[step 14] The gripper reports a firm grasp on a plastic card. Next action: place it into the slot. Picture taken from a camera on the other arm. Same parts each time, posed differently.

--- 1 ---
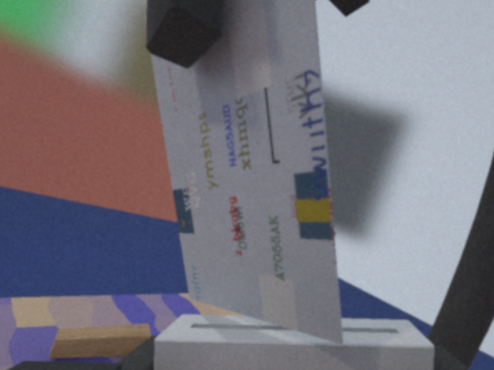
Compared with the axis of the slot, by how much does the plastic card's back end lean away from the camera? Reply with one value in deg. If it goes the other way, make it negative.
-5.4

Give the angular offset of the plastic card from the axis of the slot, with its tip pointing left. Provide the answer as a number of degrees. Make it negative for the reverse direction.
-7.6

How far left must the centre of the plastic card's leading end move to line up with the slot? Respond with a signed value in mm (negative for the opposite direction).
-12.3
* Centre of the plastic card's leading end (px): x=249, y=316
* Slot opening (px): x=294, y=328
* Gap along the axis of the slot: 3.0 mm

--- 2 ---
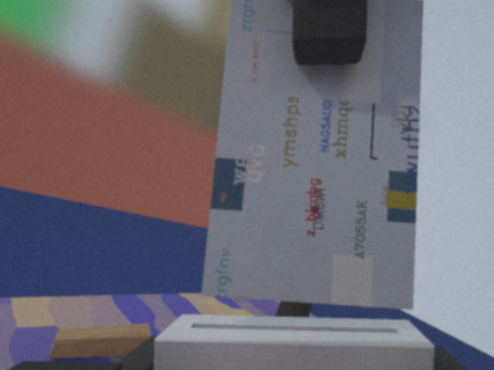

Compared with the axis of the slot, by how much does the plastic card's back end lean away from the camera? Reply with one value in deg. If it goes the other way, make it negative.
+5.7

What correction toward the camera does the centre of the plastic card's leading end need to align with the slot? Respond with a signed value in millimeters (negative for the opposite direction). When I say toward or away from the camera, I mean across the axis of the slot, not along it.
-3.1

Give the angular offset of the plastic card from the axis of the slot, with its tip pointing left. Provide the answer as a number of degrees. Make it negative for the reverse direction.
+2.5

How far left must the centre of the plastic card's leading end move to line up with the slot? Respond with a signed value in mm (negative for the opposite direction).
+3.2
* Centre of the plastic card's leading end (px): x=307, y=302
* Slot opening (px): x=294, y=328
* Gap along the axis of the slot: 8.3 mm

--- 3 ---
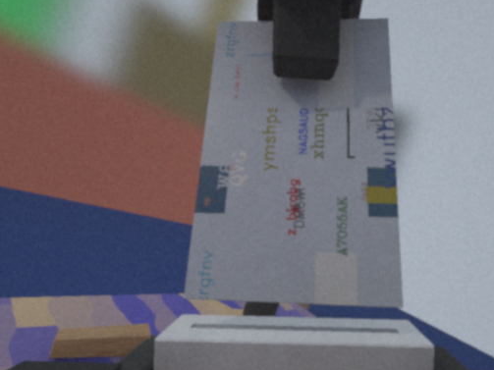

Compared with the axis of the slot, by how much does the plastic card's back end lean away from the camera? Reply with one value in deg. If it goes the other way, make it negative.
+13.3

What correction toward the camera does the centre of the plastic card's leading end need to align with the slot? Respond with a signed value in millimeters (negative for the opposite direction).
-5.5

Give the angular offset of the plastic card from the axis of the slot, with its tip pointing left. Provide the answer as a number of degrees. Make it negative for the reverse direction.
+0.6

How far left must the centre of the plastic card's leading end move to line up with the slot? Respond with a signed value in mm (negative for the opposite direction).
-1.2
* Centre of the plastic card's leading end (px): x=291, y=303
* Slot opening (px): x=294, y=328
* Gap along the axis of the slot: 8.8 mm

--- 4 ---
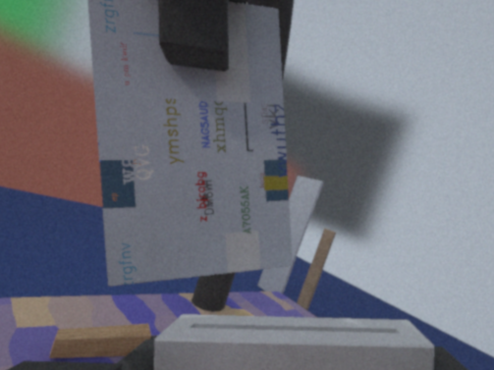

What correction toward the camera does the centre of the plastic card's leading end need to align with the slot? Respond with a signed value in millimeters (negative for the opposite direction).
+16.2

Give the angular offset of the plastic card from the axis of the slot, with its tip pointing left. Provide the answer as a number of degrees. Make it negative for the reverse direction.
-4.6

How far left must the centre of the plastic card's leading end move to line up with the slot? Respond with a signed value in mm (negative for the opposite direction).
-24.9
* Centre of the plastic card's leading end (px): x=208, y=274
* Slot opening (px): x=294, y=328
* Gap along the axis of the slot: 10.9 mm

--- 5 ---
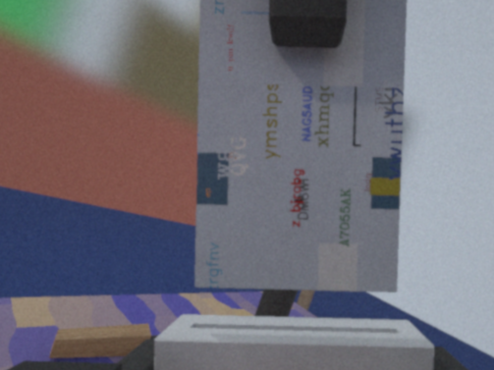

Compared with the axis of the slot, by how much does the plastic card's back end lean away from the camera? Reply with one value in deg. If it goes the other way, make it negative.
0.0

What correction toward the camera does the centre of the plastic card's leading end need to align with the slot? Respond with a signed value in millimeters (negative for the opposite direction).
0.0

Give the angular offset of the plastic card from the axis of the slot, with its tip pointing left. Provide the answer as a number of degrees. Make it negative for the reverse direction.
0.0

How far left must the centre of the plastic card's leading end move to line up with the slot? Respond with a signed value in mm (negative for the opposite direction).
0.0
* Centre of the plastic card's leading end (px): x=295, y=289
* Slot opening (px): x=294, y=328
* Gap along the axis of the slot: 10.5 mm
